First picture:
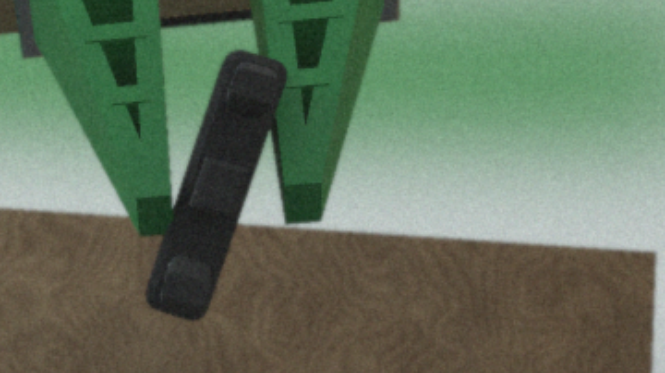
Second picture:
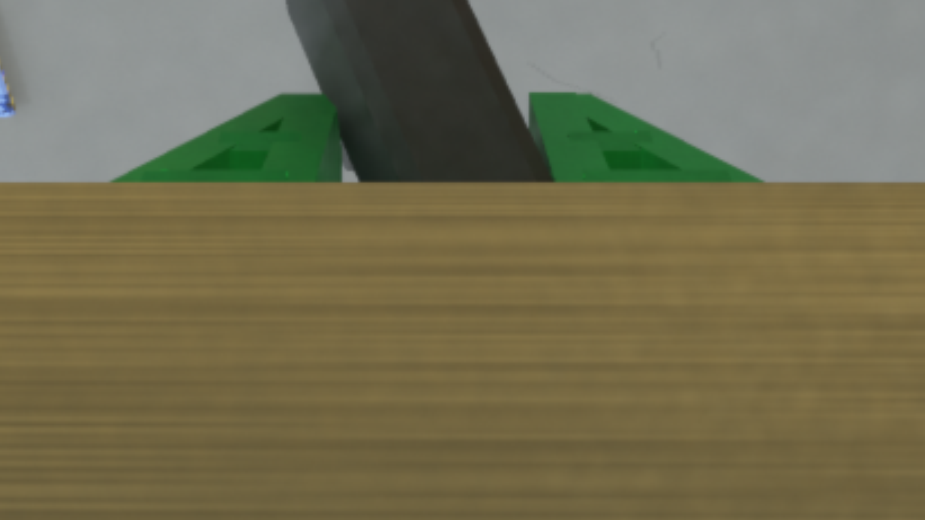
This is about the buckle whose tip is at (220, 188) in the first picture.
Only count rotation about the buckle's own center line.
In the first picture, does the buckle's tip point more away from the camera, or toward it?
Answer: toward

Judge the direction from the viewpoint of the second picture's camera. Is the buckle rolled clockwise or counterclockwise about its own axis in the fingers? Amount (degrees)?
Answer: counterclockwise, 23°

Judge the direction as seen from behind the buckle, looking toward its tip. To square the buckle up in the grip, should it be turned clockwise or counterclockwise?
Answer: clockwise
